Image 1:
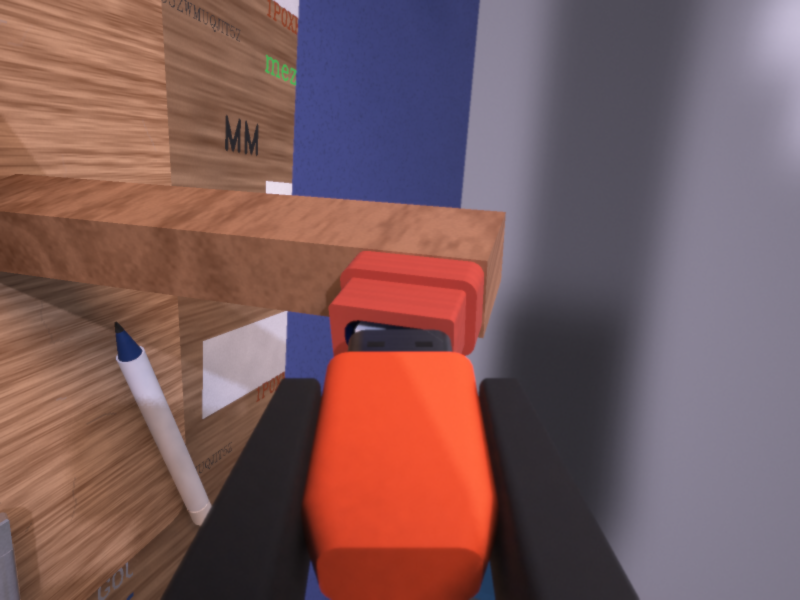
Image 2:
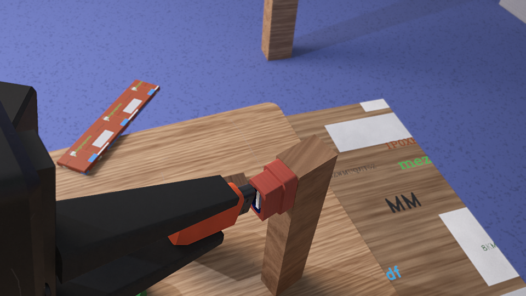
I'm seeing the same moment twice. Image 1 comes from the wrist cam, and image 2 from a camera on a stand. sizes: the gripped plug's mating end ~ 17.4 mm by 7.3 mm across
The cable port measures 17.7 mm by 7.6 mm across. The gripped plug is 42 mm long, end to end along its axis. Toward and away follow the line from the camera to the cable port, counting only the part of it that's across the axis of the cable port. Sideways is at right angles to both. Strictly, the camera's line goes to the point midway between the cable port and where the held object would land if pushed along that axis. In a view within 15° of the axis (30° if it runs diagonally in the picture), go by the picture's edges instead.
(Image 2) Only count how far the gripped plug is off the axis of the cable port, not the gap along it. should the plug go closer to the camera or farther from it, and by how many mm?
farther from the camera, 1.6 mm
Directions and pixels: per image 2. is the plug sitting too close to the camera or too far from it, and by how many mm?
too close to the camera, 1.6 mm
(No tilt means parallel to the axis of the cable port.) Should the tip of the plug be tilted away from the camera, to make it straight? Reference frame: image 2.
No
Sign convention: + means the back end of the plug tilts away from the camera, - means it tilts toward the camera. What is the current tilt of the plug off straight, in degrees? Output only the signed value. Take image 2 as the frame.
-15
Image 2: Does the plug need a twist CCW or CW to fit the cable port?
It needs a 2° twist CCW.
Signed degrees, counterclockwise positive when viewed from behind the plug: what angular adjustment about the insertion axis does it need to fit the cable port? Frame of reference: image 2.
+2
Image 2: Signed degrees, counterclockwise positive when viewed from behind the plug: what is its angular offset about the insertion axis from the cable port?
-2
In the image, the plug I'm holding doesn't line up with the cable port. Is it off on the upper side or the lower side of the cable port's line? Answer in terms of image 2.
upper
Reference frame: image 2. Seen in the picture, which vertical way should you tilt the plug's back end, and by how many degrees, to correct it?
Down, 8°
